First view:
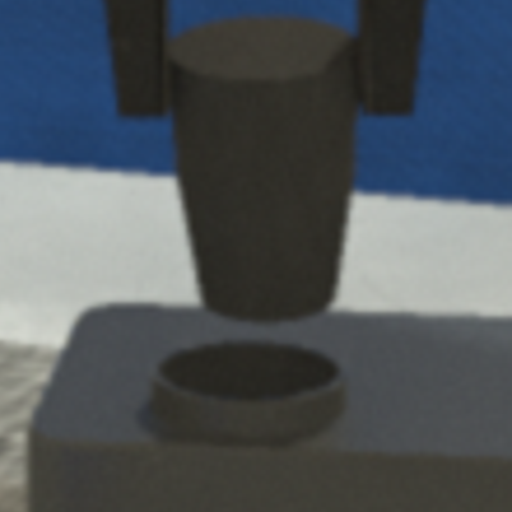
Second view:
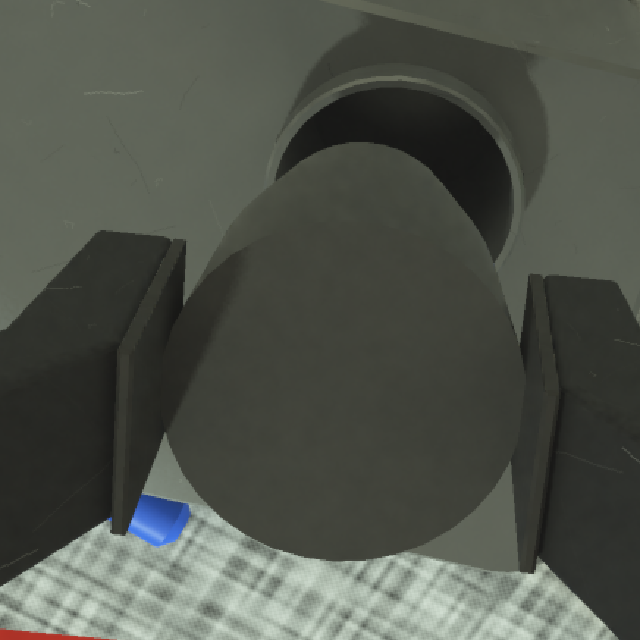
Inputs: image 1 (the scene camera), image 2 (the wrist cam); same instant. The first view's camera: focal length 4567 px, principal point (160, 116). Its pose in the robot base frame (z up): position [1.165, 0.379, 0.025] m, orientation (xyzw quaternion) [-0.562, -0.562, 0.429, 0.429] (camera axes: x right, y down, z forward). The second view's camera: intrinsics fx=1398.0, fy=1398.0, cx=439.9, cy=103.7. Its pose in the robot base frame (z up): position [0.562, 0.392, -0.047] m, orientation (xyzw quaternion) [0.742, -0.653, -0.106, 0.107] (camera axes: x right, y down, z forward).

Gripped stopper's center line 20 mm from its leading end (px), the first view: (265, 173)
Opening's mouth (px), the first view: (248, 370)
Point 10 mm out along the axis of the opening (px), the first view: (248, 307)
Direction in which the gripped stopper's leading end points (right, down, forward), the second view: [-0.02, -0.22, 0.98]
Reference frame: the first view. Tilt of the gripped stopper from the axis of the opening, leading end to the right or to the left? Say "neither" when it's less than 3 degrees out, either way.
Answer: neither
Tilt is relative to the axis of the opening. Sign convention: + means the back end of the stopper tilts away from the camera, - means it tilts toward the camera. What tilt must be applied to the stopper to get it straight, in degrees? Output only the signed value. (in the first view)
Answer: +5
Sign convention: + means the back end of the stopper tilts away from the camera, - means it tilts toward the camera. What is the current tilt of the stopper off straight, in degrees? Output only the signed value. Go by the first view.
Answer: -5
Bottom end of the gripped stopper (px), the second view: (360, 237)
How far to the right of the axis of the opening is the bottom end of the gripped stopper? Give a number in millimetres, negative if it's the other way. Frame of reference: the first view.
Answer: 2.9
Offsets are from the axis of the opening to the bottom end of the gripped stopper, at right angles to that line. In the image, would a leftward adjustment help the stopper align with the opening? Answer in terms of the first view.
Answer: Yes
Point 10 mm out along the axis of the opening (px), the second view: (389, 236)
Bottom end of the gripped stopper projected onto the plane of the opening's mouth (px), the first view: (268, 370)
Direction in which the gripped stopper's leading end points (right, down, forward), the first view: [0.03, 0.94, 0.35]
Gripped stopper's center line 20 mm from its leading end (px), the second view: (353, 304)
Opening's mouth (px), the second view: (393, 202)
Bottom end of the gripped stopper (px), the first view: (268, 296)
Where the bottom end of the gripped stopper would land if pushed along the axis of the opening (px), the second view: (368, 197)
